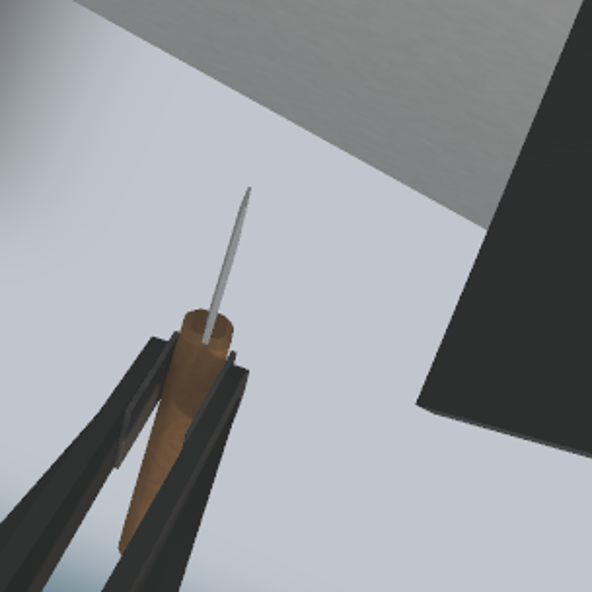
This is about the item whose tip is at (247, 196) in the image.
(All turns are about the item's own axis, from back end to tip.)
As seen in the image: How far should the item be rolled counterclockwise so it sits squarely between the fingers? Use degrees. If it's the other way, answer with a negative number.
-11
